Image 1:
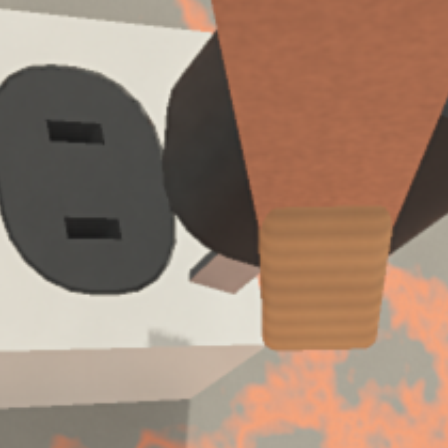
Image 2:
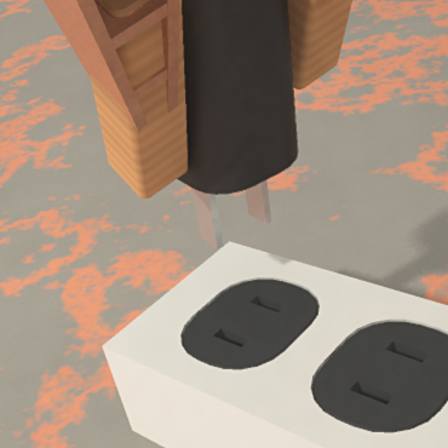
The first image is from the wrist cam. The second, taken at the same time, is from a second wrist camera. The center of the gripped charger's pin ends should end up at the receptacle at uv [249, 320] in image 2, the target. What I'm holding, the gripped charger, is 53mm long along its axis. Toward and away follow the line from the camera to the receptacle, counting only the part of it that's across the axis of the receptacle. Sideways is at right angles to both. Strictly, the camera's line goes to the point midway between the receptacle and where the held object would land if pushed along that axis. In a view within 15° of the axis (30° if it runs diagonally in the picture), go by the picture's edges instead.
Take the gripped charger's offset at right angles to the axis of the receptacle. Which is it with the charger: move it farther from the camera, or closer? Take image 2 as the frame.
Move it closer to the camera, 16.1 mm.
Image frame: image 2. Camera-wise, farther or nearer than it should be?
Farther
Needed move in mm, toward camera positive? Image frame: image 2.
16.1 mm
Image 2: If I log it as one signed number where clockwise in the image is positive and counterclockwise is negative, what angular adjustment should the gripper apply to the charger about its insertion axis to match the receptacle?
-16°
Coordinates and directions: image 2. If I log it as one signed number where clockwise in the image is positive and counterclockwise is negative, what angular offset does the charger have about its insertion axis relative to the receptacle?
16°
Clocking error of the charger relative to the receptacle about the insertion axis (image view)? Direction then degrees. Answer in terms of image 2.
CW 16 deg
